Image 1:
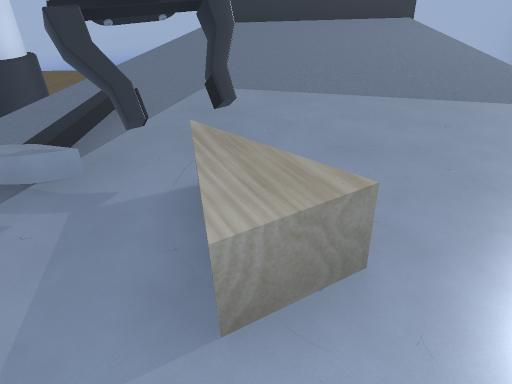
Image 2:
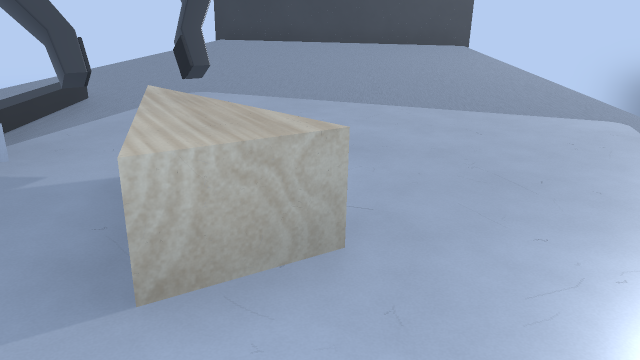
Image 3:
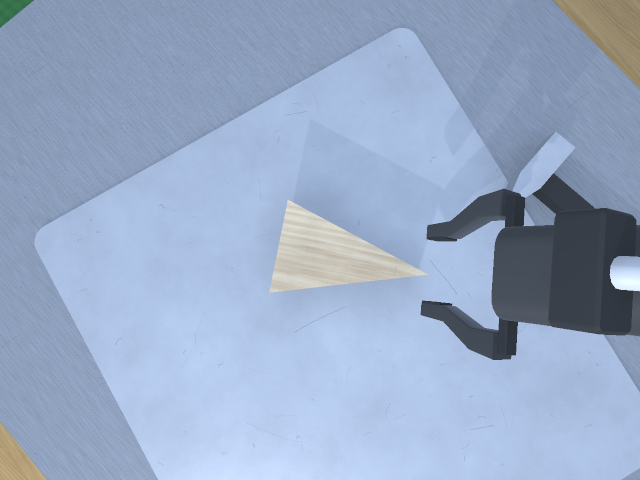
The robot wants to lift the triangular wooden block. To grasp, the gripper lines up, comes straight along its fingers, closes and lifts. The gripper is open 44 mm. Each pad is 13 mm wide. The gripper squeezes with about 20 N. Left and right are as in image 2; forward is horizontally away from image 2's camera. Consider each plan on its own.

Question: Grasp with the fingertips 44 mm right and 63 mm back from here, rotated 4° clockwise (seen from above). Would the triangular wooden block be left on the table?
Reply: Yes

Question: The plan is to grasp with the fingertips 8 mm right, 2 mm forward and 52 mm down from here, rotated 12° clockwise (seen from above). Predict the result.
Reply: A finger hits the table on the way in.

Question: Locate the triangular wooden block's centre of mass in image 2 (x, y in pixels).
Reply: (206, 174)

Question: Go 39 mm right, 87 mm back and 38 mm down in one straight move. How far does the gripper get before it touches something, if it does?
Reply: About 45 mm

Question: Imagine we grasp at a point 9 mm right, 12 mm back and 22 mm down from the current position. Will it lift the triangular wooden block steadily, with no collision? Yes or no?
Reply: Yes

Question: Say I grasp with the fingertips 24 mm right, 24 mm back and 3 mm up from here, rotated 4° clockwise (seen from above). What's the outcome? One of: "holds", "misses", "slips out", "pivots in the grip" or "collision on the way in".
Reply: misses

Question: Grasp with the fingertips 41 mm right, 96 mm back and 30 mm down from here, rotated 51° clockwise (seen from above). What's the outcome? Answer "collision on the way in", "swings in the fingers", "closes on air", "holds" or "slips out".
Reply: collision on the way in

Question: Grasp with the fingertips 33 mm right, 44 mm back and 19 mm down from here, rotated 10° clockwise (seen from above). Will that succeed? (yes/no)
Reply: yes

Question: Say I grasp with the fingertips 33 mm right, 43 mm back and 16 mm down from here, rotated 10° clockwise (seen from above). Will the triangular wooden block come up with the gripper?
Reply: Yes.

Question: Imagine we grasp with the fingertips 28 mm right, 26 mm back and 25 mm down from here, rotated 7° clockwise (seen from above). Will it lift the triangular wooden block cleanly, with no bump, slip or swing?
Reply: Yes.

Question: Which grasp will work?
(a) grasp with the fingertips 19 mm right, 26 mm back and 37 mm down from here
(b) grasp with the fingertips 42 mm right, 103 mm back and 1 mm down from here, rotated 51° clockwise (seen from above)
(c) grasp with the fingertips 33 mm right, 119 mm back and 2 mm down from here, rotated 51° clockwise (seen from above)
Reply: (a)

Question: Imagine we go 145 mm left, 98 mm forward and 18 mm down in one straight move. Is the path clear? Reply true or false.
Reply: true

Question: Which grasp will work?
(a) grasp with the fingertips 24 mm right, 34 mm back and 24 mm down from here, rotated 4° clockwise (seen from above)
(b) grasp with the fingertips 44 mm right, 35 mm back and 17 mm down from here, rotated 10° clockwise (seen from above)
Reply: (a)

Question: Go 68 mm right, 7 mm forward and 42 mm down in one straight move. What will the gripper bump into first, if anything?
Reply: The triangular wooden block
